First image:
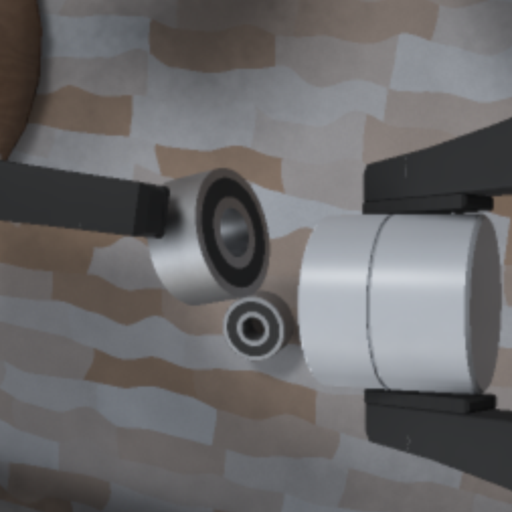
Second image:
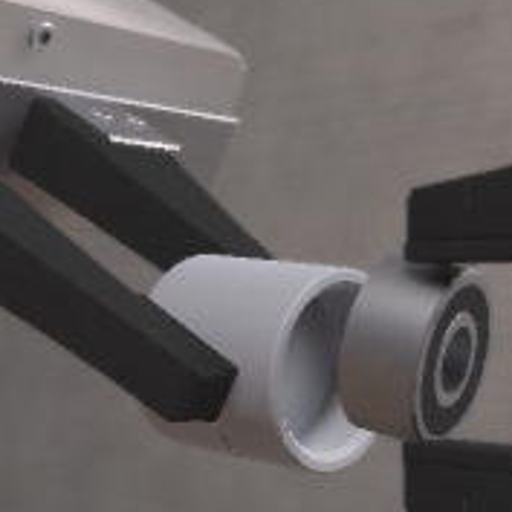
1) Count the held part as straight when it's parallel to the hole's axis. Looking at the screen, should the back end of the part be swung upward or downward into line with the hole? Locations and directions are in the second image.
upward
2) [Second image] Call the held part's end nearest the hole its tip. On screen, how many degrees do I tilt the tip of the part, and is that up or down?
6°, down
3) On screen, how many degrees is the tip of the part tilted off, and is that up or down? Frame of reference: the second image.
6°, up
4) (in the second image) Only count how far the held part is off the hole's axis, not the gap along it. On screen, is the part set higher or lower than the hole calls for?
higher
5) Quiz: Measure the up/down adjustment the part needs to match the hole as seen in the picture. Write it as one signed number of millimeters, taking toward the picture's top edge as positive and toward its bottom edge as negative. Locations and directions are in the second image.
-4 mm
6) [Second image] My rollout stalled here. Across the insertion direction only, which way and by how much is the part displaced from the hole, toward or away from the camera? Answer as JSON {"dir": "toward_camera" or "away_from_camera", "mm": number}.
{"dir": "toward_camera", "mm": 11}
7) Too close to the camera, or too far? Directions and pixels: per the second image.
Too close.
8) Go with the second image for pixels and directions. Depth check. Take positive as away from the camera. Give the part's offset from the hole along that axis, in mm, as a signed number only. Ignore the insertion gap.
-11
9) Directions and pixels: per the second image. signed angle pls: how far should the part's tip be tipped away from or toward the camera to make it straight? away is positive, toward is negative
+10°
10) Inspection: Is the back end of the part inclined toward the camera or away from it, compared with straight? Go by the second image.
The back end is inclined 10° away from the camera.
